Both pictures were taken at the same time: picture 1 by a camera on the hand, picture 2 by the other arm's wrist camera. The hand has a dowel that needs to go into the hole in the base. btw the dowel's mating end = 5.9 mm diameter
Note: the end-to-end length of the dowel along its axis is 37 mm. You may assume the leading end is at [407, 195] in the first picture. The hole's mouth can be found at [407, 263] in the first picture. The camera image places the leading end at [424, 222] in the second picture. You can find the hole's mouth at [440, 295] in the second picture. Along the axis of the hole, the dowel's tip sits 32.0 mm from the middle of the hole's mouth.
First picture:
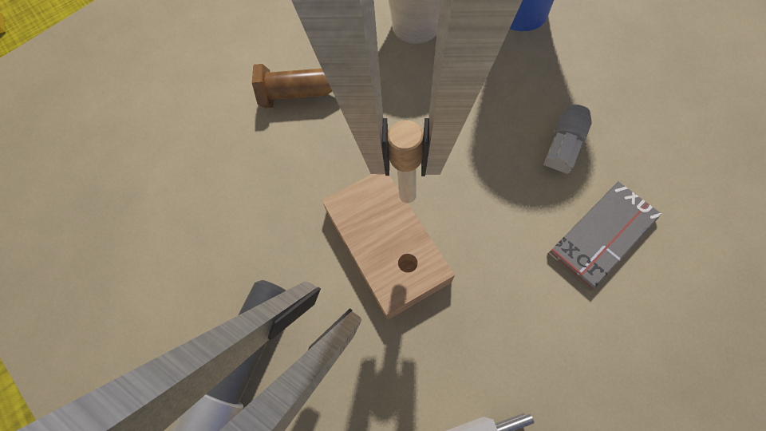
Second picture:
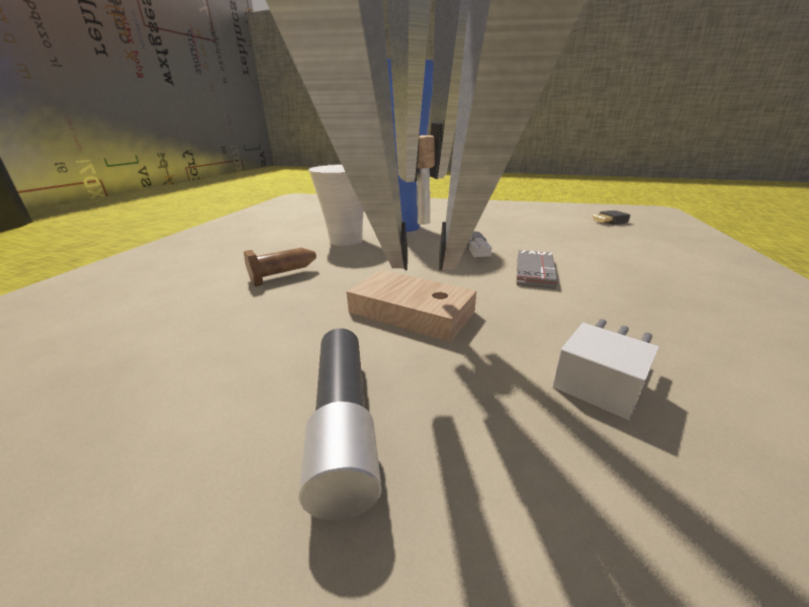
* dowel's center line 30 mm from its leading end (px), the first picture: [405, 148]
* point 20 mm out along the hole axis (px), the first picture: [408, 246]
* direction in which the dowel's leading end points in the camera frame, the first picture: [0.07, 0.39, 0.92]
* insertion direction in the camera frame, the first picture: [0.05, 0.39, 0.92]
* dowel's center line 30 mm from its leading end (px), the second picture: [422, 153]
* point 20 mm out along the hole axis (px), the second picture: [441, 256]
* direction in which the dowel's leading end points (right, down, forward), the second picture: [0.04, 0.88, 0.48]
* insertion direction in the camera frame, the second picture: [0.02, 0.88, 0.47]
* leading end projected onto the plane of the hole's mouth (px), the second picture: [423, 284]
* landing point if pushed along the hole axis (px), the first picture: [407, 229]

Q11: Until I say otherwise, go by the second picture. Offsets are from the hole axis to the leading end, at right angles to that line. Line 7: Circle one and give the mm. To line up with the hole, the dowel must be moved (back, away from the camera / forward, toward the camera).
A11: Forward, toward the camera, 12 mm

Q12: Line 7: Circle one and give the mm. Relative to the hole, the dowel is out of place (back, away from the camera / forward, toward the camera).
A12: Back, away from the camera, 12 mm

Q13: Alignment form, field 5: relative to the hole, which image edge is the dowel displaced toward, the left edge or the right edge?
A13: Left edge

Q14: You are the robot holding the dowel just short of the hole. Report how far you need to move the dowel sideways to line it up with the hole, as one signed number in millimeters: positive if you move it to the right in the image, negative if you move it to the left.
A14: +8 mm
